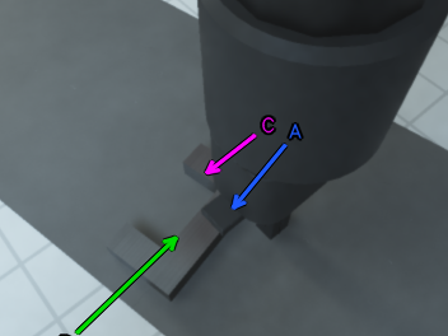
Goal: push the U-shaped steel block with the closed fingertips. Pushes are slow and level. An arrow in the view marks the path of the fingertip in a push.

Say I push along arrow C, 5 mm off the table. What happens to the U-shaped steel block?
It slides, and turns counterclockwise by about 5° (seen from above).
